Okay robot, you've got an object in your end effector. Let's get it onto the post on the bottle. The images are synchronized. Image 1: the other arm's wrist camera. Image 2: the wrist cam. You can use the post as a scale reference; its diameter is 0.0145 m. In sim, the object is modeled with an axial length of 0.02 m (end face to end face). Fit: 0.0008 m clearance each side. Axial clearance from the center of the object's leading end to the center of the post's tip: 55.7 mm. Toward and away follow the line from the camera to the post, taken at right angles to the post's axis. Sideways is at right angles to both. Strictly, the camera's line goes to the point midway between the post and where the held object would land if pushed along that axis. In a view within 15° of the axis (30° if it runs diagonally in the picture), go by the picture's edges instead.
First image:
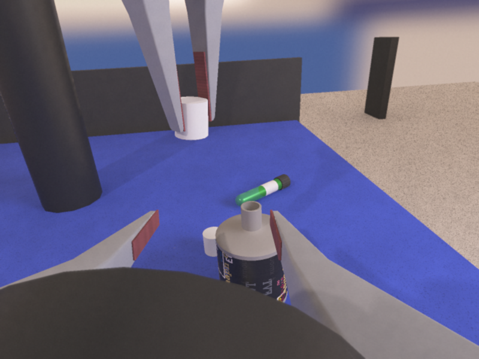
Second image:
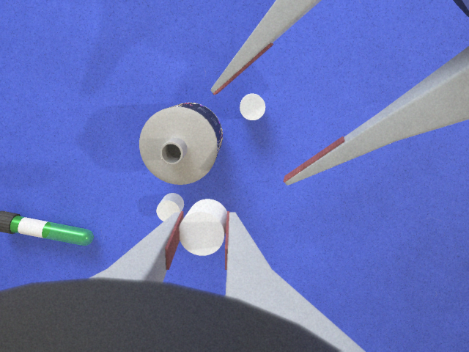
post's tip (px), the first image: (251, 206)
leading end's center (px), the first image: (191, 135)
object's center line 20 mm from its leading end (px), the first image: (190, 100)
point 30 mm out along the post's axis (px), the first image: (249, 166)
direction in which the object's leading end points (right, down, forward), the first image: [-0.03, 0.90, 0.44]
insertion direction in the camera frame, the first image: [0.05, 0.90, 0.43]
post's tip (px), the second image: (171, 153)
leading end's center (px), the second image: (208, 218)
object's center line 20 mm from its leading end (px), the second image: (201, 233)
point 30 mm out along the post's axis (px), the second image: (159, 164)
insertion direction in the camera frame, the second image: [0.03, -0.26, 0.97]
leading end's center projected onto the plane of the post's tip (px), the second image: (217, 185)
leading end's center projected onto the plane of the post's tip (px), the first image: (201, 214)

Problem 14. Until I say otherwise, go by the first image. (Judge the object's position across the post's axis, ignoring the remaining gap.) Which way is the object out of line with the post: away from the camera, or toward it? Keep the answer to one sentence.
It is out of line toward the camera.

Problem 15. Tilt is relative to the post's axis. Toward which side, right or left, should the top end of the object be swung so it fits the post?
left

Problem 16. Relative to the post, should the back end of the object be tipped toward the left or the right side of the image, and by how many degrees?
Toward the left side, 4 degrees

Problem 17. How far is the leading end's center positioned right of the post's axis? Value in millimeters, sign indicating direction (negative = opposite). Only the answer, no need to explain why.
-34.4

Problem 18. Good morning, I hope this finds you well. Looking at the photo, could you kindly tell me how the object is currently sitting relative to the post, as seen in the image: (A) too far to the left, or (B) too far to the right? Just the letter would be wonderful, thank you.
A

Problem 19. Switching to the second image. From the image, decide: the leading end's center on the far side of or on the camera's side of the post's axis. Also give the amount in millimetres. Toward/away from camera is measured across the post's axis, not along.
far side, 2.5 mm
